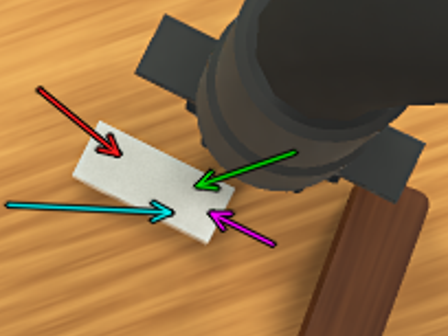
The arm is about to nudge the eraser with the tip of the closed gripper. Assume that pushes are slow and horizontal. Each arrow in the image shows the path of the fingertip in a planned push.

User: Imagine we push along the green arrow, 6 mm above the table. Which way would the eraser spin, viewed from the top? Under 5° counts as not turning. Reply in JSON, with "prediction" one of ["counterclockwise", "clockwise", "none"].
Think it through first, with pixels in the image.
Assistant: The push goes from (295, 152) to (197, 185).
In the image, it goes mostly left.
The center of mass is at (153, 182).
The push's line passes below the center of mass.
Pushing left, below the center of mass, turns it clockwise.
Answer: {"prediction": "clockwise"}
